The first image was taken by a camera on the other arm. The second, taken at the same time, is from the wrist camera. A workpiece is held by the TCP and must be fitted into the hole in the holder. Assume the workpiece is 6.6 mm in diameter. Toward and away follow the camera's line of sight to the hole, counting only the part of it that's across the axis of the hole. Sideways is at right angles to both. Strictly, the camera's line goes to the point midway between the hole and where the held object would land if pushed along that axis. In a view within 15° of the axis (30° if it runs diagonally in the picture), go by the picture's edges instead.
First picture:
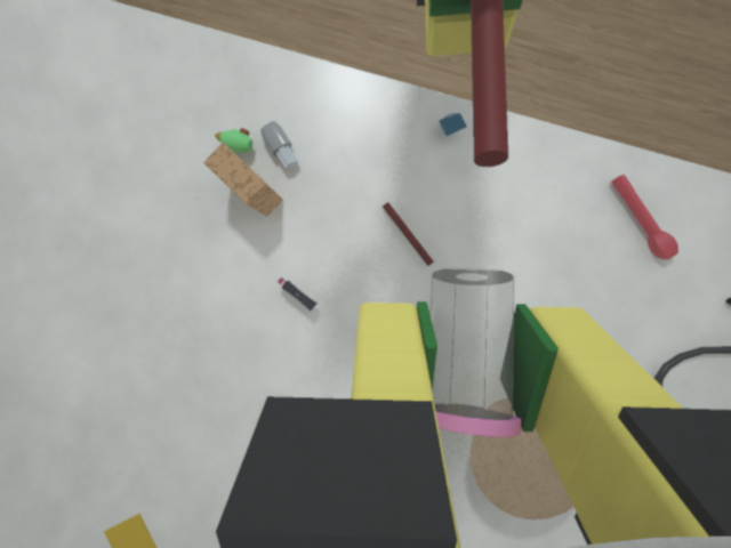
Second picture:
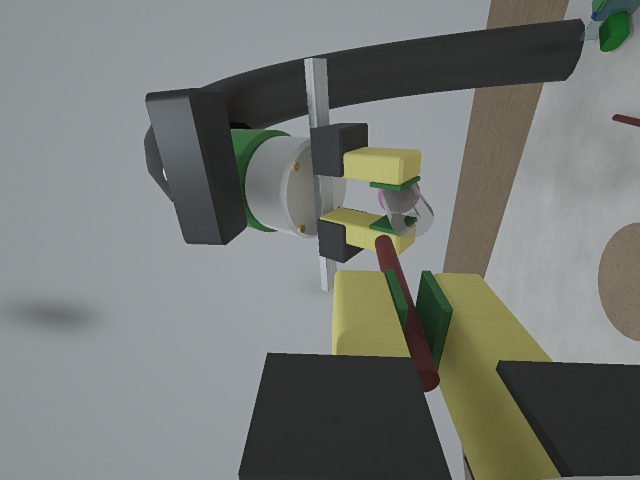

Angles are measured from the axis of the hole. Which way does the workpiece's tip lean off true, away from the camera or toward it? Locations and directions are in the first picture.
Away

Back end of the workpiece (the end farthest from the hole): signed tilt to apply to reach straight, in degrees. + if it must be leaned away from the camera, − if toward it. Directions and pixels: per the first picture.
2°

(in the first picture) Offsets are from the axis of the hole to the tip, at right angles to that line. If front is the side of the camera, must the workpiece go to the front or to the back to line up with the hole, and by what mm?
To the back, 15 mm.

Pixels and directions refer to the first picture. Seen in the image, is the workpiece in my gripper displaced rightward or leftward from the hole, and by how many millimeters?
Rightward, 3 mm

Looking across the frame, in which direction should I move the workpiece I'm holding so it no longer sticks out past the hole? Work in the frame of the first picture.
To the left.

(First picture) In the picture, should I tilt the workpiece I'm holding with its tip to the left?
Yes
